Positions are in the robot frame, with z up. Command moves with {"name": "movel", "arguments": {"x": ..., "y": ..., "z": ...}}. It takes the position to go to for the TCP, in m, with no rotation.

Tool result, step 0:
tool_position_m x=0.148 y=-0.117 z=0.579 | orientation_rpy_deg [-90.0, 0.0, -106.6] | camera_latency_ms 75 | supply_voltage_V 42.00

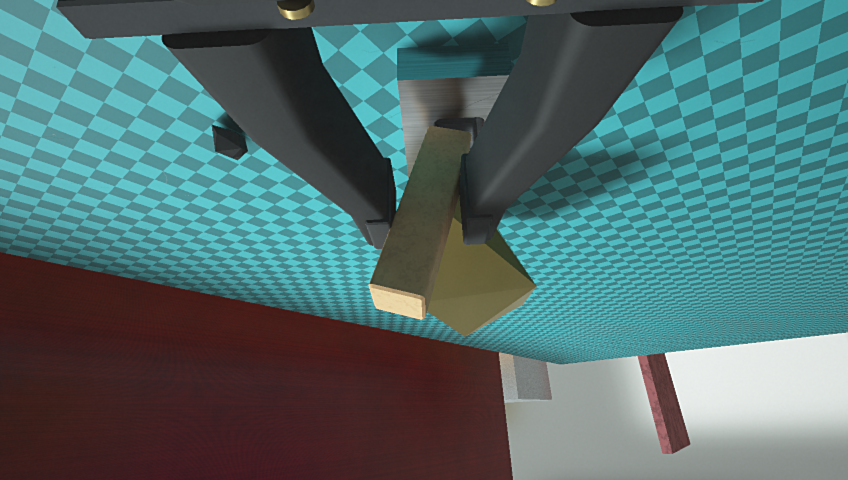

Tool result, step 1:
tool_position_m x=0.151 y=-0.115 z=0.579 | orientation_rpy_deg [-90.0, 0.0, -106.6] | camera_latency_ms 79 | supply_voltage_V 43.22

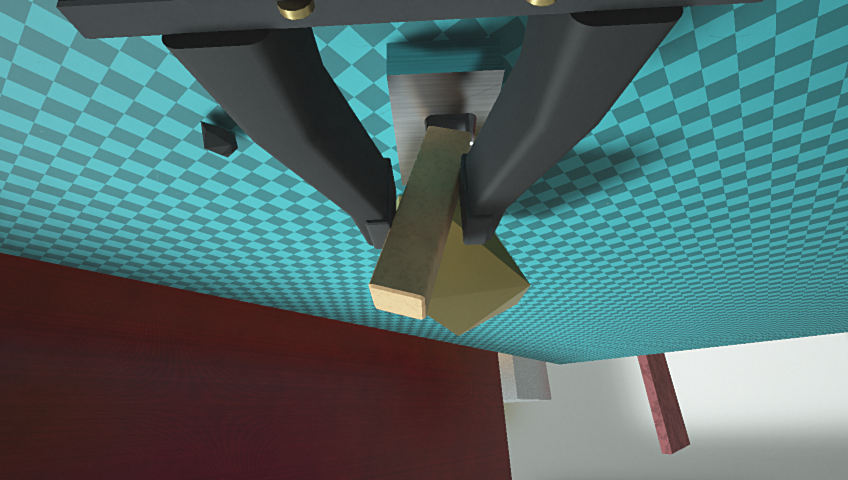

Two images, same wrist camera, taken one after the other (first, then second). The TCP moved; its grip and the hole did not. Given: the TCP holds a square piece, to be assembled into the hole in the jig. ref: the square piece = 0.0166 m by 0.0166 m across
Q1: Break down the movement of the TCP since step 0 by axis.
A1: x=0.003 y=0.002 z=0.000

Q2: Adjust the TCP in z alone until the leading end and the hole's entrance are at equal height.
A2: {"name": "movel", "arguments": {"x": 0.151, "y": -0.115, "z": 0.573}}
